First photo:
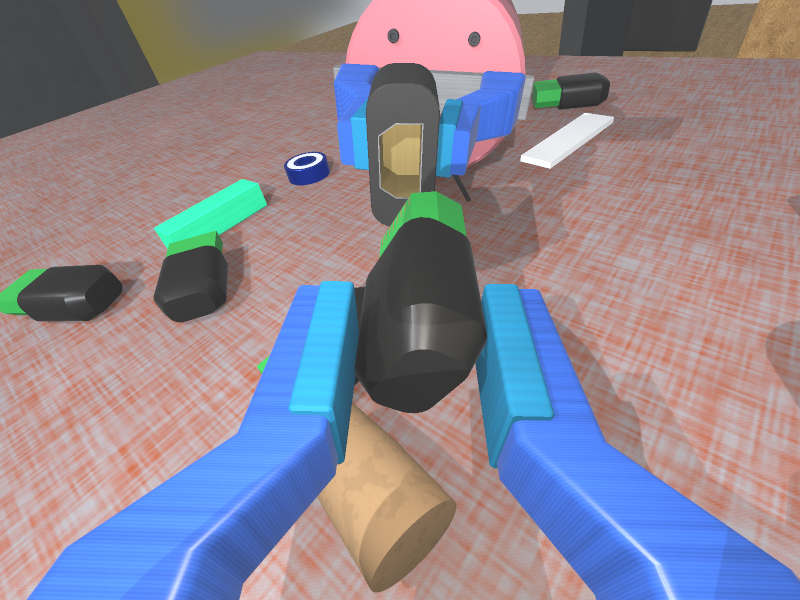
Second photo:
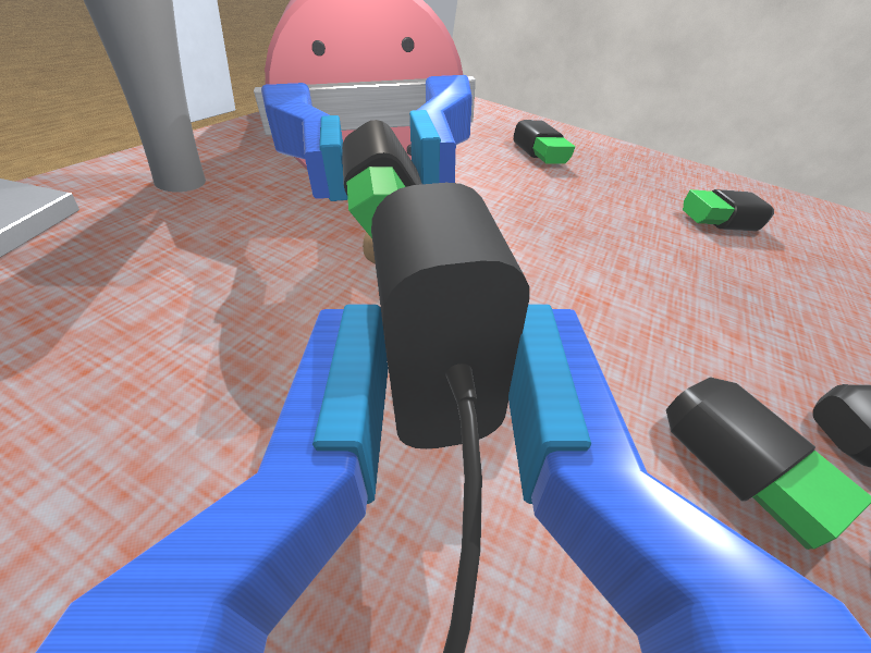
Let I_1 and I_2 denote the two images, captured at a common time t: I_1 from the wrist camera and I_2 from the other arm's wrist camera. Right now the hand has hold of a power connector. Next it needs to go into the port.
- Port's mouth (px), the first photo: (400,163)
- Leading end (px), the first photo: (416,227)
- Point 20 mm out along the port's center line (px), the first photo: (398,196)
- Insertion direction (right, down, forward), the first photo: [0.02, -0.69, 0.72]
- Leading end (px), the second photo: (395,232)
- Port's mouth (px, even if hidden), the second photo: (434,286)
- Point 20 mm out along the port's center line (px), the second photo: (418,233)
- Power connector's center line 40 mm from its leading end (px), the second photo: (382,166)
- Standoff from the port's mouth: 28.5 mm
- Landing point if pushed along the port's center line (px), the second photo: (411,305)
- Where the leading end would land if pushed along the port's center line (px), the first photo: (415,176)
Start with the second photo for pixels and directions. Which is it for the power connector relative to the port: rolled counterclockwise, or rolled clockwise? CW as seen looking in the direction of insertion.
Clockwise
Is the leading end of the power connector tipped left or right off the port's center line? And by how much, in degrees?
0 deg
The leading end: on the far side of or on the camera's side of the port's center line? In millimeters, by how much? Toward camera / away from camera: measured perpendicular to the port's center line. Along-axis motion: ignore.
Far side, 3.5 mm
